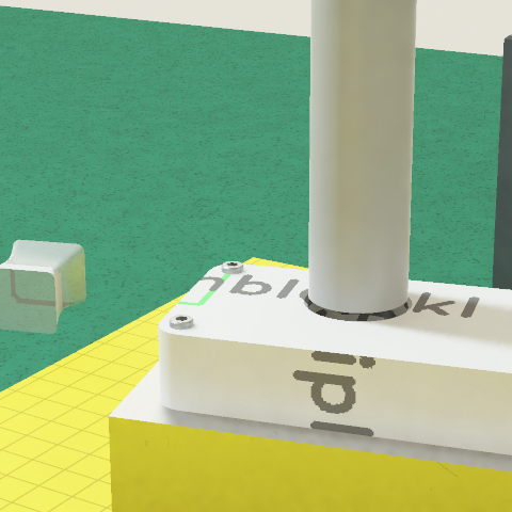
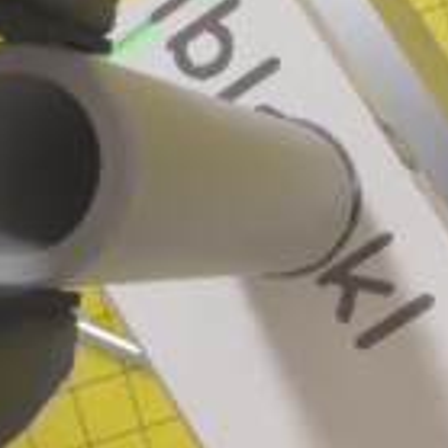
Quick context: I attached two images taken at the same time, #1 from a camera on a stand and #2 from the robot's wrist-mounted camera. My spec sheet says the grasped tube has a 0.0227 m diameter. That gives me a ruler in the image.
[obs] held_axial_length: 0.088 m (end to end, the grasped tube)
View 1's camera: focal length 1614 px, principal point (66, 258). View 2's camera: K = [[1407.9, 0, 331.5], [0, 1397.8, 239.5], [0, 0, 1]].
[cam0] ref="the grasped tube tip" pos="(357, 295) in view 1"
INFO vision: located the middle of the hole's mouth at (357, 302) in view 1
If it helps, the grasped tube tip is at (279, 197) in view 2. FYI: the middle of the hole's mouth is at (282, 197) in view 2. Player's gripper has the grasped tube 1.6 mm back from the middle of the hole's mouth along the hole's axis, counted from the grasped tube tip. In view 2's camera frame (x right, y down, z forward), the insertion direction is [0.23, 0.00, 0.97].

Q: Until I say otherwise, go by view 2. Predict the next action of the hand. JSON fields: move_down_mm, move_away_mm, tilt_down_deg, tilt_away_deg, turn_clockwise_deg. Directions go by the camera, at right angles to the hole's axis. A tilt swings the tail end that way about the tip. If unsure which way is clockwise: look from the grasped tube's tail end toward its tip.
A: {"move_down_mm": 0.0, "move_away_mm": 0.0, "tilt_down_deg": 0, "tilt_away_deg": 0, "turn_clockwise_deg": 0}
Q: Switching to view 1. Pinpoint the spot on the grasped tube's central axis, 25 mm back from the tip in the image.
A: (359, 191)
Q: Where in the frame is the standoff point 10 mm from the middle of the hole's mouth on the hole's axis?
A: (358, 261)
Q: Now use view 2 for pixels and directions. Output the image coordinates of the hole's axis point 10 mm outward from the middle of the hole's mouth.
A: (263, 195)
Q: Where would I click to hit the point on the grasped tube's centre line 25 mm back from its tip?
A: (228, 191)
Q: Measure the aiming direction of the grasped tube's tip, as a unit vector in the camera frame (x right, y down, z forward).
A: [0.23, 0.00, 0.97]
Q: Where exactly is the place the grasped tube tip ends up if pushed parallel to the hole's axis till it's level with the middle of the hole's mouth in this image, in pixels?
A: (282, 197)
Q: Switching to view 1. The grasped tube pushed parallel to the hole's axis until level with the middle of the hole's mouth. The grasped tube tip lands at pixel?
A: (357, 302)
